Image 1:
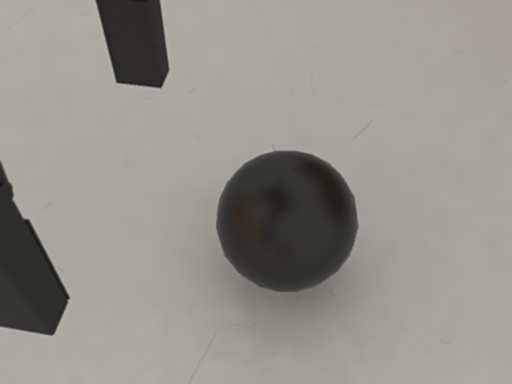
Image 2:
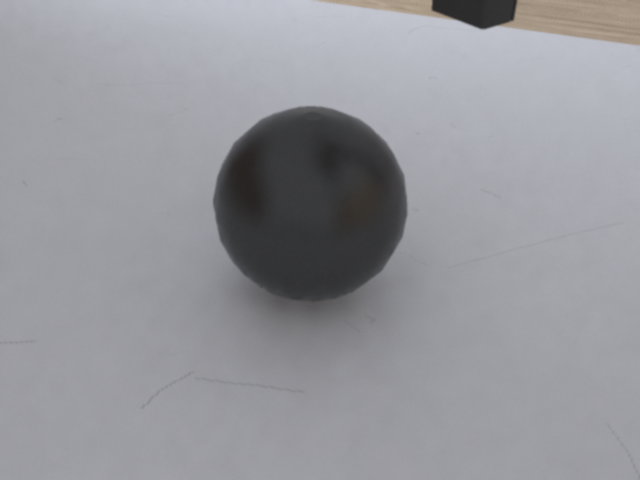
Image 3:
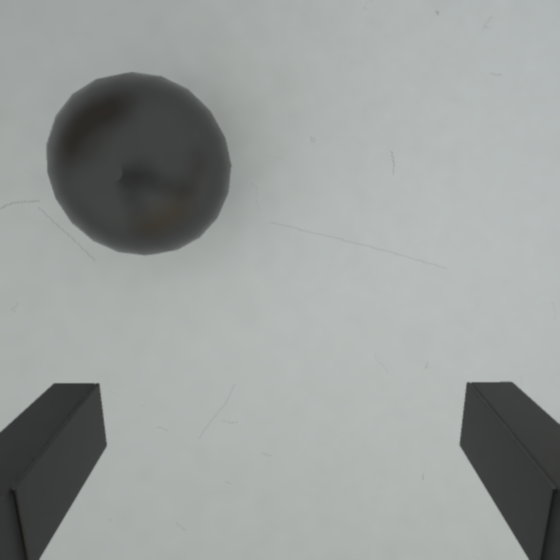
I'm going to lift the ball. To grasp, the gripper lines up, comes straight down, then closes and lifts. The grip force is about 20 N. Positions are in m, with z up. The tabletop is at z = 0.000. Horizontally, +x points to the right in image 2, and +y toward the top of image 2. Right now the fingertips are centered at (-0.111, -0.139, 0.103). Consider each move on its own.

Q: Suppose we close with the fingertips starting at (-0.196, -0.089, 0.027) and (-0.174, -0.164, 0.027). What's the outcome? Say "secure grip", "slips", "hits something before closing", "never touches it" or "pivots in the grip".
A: secure grip

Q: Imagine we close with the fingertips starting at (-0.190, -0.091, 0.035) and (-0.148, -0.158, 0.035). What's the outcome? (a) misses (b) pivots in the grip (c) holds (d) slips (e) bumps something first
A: c

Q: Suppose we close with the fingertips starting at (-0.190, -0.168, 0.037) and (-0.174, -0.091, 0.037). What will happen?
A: It's held firmly, and lifts cleanly.

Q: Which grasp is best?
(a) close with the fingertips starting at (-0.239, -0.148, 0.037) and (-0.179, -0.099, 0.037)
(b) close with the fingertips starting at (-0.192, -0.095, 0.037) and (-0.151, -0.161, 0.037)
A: (b)

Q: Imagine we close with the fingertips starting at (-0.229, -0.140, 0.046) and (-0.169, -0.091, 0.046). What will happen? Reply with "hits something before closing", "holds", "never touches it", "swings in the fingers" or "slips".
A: slips

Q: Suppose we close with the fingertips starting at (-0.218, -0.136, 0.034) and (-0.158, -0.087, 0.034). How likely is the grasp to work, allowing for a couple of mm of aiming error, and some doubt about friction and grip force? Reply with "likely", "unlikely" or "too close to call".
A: too close to call

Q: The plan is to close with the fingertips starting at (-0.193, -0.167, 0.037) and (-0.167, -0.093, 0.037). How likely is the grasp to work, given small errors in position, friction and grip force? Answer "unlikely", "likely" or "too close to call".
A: likely

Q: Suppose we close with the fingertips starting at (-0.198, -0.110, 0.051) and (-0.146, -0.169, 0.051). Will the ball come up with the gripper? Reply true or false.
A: false

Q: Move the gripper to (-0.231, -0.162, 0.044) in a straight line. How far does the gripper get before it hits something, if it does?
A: About 0.101 m

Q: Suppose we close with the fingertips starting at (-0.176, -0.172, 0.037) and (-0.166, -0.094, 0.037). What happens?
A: It's held firmly, and lifts cleanly.

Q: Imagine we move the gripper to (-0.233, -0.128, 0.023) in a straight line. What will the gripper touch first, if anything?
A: The ball
